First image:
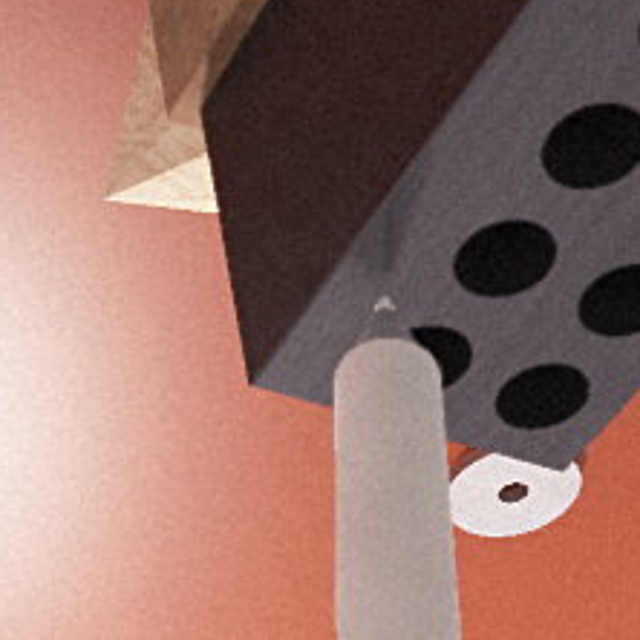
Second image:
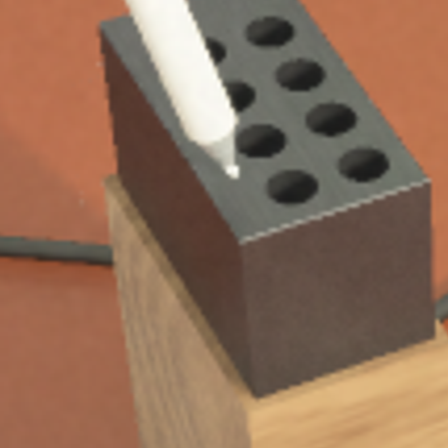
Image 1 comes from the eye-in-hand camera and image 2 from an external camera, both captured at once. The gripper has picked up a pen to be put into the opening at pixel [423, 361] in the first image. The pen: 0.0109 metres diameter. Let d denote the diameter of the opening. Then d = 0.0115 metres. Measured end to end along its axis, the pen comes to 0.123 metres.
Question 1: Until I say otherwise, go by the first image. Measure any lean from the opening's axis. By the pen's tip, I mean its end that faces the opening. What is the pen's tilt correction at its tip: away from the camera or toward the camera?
The tip needs 13° toward the camera.
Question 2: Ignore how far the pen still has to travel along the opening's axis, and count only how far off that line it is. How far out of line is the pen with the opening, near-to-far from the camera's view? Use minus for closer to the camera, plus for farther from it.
-12.5 mm
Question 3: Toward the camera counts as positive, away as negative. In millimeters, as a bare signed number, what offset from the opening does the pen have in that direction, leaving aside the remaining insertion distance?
12.5
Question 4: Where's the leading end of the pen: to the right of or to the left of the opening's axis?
left
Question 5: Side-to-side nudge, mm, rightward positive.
2.6 mm
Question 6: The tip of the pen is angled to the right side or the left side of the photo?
It is angled to the right side.
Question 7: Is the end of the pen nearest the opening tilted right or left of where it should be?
right
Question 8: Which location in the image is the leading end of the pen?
(384, 301)
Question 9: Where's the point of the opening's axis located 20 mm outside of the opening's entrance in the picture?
(457, 494)
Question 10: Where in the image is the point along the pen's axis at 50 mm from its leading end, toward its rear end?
(397, 612)
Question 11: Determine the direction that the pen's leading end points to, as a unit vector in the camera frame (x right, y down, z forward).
[-0.02, -0.65, 0.76]
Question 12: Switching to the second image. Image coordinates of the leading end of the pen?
(233, 175)
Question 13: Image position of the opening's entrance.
(291, 187)
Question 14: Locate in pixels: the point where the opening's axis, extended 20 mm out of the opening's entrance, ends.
(286, 117)
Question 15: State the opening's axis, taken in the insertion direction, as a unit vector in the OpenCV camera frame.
[-0.04, 0.67, 0.74]
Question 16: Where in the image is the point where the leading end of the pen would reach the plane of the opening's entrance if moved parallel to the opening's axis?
(234, 180)
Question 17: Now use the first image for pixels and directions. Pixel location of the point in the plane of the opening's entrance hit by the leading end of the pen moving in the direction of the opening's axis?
(382, 291)
